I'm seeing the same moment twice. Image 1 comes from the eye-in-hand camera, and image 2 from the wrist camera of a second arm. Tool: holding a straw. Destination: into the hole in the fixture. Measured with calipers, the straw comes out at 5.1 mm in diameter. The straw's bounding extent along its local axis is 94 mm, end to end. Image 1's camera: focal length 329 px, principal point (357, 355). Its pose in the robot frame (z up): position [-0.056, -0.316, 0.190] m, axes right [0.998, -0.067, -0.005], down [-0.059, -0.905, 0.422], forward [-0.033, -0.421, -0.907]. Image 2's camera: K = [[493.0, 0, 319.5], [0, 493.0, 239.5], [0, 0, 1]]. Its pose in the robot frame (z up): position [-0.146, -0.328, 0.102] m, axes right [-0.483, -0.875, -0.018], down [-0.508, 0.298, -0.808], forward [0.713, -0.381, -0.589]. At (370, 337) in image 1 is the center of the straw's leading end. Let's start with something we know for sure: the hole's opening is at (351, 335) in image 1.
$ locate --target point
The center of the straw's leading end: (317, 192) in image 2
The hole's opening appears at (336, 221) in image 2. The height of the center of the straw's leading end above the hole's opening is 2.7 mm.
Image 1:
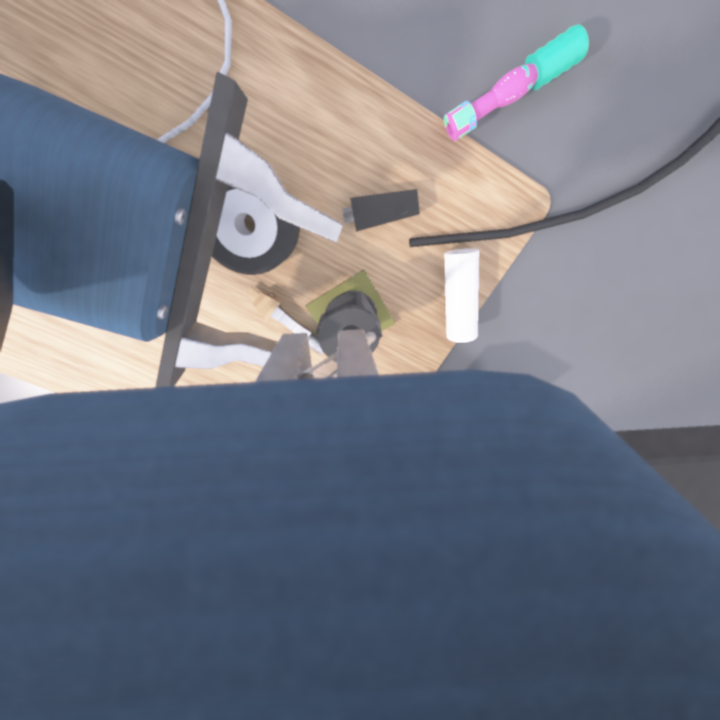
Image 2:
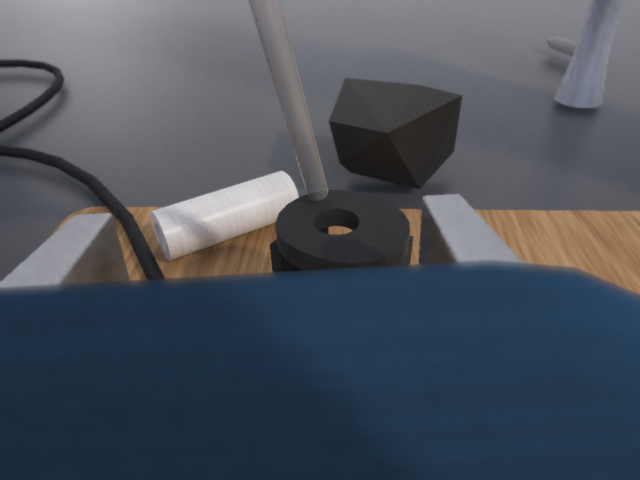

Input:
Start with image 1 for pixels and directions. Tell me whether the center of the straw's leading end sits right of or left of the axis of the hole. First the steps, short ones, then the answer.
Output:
Tip at (370, 337), hole at (351, 335)
Gap along the axis ≈ 2.7 mm
Pushed straight in, it lands at (370, 335)
Its miss has a component of 19.1 px right
Scale that way ≈ 2.03 px/mm
Offset = 19.1 / 2.03 = 9.4 mm
=> right
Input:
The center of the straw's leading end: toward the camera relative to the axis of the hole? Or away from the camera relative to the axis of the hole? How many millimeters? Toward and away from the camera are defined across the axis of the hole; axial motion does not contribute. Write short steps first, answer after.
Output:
Image 1: tip at (370, 337), hole at (351, 335)
Image 2: tip at (317, 192), hole at (336, 221)
Let g be the gap along the axis, d the offset away from image 1's camera, and s the offset to the right in image 1
s ≈ 9.4 mm
In image 1 it looks 0.2 mm out along the axis: 0.37 g + 0.93 d - 0.07 s = 0.2
In image 2 it looks 6.9 mm out along the axis: 0.83 g + 0.26 d + 0.5 s = 6.9
Solving: g = 2.7 mm, d = -0.2 mm
=> toward, 0.2 mm
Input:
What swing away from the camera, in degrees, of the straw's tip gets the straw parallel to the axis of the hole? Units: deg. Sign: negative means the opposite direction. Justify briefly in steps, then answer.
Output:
Tip at (370, 337)
50 mm back along its center line: (349, 352)
If it were straight, that would be at (375, 390)
The difference has a component of 34.7 px toward the camera
At about 2.58 px/mm, that's 34.7 / 2.58 = 13.4 mm
Its tail end leans asin(13.4 / 50) = 16° that way, so its tip points away from the camera
=> -16
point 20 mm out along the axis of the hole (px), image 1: (350, 352)
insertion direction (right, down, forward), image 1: [0.01, -0.42, 0.91]
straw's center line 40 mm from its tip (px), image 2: (275, 41)
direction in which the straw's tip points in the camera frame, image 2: [0.19, 0.61, 0.77]
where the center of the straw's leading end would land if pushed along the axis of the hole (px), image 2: (318, 202)
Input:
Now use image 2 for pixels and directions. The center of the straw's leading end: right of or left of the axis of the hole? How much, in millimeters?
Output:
left, 4.3 mm
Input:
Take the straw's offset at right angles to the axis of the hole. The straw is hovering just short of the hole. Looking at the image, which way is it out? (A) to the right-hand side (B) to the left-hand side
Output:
B
